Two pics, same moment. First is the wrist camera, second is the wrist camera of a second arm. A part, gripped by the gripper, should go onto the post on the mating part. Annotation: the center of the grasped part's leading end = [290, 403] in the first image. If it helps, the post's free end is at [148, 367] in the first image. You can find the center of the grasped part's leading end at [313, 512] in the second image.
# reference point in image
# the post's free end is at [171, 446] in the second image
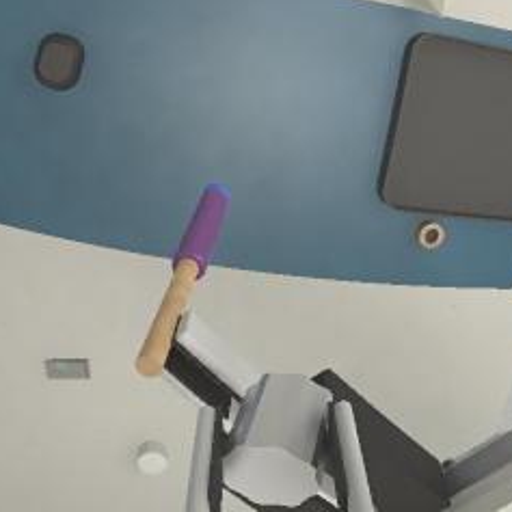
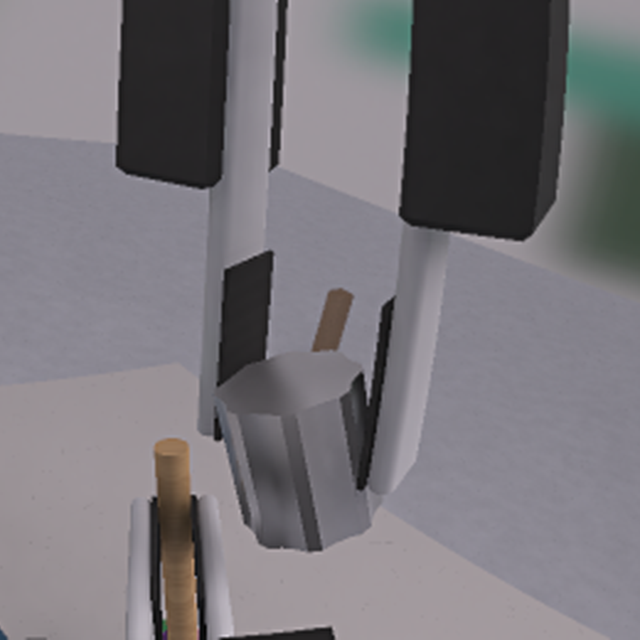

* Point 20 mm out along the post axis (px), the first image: [122, 431]
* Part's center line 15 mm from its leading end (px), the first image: [274, 457]
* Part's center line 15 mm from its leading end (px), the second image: [294, 416]
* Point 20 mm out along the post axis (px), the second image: [165, 331]
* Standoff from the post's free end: 2 mm
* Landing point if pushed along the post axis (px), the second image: [313, 521]
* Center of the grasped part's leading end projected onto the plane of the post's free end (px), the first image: [291, 398]

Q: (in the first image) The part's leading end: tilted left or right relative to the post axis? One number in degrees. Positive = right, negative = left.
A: 8

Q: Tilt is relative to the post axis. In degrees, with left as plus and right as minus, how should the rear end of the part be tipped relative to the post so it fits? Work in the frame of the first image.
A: -8°

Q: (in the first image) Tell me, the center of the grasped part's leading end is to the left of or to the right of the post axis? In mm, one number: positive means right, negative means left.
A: 28

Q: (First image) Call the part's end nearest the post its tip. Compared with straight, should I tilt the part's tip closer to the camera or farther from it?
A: Farther from the camera.

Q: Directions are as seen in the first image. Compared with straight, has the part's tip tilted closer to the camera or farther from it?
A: Closer to the camera.
